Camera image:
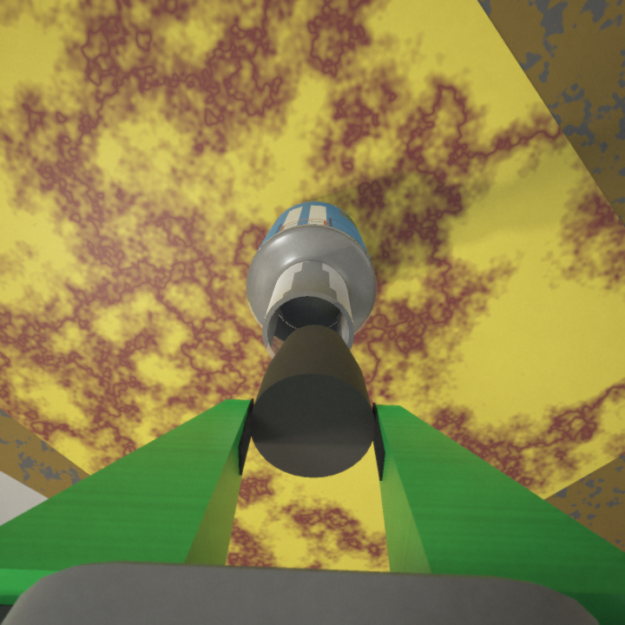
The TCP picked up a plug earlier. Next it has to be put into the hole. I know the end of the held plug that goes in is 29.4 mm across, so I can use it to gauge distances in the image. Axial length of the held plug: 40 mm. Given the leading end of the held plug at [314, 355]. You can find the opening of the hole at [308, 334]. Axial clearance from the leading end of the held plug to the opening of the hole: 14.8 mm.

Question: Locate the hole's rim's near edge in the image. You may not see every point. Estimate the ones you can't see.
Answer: [310, 296]
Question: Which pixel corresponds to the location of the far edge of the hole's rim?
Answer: [306, 370]
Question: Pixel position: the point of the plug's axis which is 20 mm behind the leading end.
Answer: [313, 386]
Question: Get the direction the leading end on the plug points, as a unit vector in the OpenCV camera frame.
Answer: [0.02, -0.37, 0.93]
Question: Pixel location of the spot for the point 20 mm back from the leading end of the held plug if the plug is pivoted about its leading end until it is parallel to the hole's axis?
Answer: [313, 386]
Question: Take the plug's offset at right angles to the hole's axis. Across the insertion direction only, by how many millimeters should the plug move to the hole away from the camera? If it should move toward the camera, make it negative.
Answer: -0.6 mm
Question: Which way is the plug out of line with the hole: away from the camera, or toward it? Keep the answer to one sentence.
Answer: It is out of line away from the camera.
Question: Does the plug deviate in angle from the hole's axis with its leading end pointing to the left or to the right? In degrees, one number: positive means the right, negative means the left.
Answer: 0
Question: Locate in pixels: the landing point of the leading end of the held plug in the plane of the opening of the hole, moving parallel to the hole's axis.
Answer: [315, 336]
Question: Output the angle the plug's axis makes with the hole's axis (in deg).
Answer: 0
